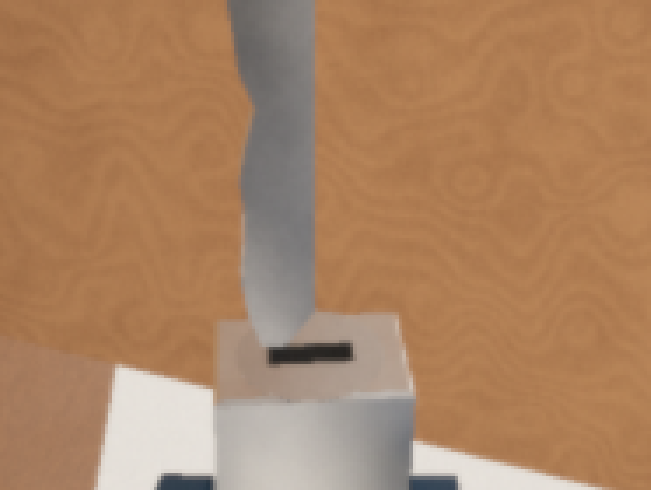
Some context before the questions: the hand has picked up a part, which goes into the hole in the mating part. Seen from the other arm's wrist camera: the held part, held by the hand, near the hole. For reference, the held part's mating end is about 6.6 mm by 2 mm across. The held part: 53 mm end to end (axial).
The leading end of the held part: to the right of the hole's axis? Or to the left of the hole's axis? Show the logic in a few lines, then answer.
Leading end at x=273, y=339, hole at x=310, y=353
Gap along the axis ≈ 3.7 mm
Pushed straight in, it lands at x=273, y=377
Its miss has a component of 36.8 px to the left
Scale that way ≈ 12.1 px/mm
Offset = 36.8 / 12.1 = 3.0 mm
Answer: Left
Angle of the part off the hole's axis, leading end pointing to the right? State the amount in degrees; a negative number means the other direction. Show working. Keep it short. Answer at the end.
Leading end at x=273, y=339
20 mm back along its center line: x=269, y=109
If it were straight, that would be at x=272, y=113
The difference has a component of 3.4 px to the left
At about 13.55 px/mm, that's 3.4 / 13.55 = 0.3 mm
Its back end leans asin(0.3 / 20) = 1° that way, so its leading end points to the right
Answer: 1
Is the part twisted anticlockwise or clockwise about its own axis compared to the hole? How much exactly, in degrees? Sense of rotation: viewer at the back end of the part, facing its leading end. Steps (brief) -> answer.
Across its leading end, its midline runs from x=261, y=340 to x=286, y=338
Matched to the hole, that would run from x=261, y=339 to x=286, y=338
So it's rolled about 2° anticlockwise
Answer: Anticlockwise, 2°
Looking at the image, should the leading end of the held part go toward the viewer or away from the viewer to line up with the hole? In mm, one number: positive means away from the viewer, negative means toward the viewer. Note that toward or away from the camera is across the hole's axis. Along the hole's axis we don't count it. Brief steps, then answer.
Leading end at x=273, y=339, hole at x=310, y=353
Gap along the axis ≈ 3.7 mm
Pushed straight in, it lands at x=273, y=377
Its miss has a component of 22.9 px toward the viewer
Scale that way ≈ 7.44 px/mm
Offset = 22.9 / 7.44 = 3.1 mm
Answer: 3.1
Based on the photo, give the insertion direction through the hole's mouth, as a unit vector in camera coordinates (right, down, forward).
[-0.03, 0.92, 0.39]
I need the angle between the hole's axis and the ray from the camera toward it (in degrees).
54°
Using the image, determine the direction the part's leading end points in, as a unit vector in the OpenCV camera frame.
[-0.02, 0.93, 0.36]
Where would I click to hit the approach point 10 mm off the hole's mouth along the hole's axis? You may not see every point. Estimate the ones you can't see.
x=311, y=251
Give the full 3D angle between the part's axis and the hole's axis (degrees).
2°
